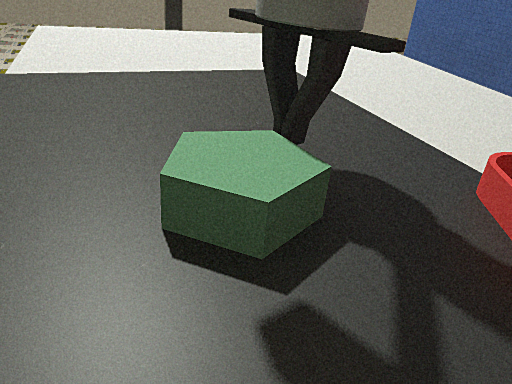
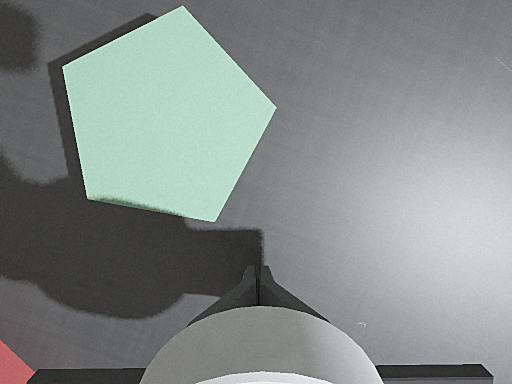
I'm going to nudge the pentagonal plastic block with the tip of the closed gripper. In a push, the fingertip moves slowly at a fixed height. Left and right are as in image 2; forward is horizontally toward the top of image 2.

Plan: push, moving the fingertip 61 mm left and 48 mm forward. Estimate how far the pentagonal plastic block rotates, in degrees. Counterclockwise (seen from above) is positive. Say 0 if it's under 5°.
-16
